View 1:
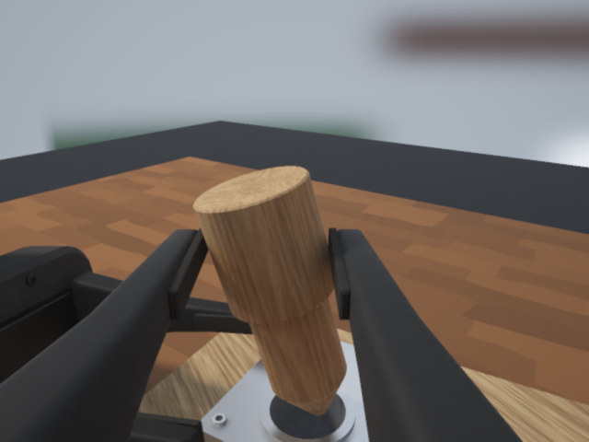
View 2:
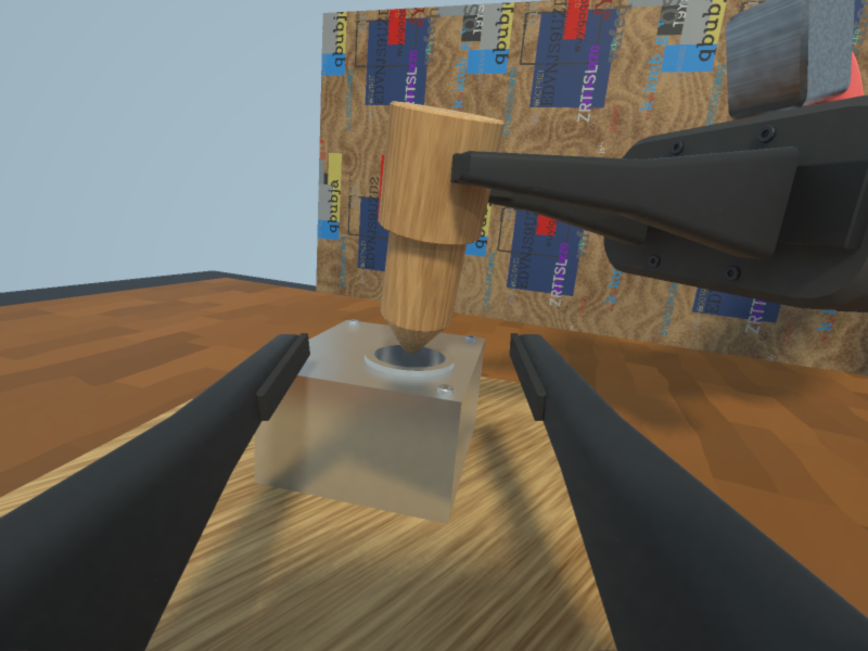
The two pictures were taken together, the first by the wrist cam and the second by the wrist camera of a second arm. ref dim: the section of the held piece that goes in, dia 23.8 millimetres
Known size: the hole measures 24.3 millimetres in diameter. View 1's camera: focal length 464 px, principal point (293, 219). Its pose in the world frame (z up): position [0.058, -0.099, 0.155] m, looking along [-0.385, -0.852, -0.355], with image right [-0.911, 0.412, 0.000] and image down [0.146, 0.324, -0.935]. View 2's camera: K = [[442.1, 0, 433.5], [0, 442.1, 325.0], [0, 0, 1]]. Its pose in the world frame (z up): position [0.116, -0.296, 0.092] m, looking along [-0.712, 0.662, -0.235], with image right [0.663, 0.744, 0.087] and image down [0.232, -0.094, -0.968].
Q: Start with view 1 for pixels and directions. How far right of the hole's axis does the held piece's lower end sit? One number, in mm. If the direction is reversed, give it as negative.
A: 4
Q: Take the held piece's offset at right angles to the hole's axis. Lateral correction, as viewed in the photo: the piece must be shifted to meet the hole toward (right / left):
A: Left
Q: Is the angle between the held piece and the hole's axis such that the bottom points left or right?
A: right
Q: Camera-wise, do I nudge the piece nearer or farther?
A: farther
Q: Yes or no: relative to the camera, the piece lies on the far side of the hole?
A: No
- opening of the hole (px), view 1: (307, 408)
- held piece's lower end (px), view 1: (319, 409)
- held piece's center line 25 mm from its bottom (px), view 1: (299, 344)
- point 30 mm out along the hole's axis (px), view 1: (308, 328)
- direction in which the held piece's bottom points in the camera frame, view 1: [0.26, 0.90, 0.34]
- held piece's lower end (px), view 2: (410, 349)
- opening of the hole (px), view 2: (410, 355)
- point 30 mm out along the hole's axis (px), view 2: (417, 266)
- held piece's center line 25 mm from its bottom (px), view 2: (421, 283)
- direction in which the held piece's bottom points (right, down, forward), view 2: [-0.16, 0.87, 0.46]
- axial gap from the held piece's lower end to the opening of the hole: 1 mm
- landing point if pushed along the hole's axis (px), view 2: (410, 352)
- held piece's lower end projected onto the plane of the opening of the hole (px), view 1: (319, 411)
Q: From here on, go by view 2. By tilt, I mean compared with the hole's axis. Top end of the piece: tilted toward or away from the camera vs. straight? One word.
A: toward
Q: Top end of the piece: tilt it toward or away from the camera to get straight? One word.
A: away
